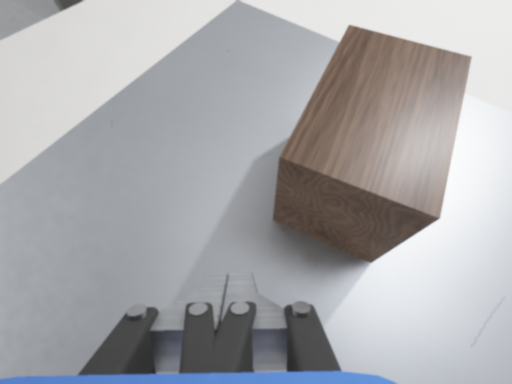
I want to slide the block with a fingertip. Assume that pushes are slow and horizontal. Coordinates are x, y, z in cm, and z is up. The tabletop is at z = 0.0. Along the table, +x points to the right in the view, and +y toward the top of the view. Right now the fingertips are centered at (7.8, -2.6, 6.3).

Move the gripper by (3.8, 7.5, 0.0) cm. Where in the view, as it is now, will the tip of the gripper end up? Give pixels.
(320, 114)

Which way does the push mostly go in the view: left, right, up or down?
up

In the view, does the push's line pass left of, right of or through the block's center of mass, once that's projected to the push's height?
Left of it

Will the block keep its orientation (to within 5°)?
No.

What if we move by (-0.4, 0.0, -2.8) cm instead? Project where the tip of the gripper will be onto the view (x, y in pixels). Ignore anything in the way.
(226, 298)

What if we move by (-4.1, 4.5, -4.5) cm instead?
(166, 215)

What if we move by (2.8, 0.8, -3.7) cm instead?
(298, 281)

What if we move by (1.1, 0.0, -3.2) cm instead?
(262, 299)

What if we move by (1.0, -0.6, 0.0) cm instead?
(259, 309)

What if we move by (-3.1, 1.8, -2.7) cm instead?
(167, 256)
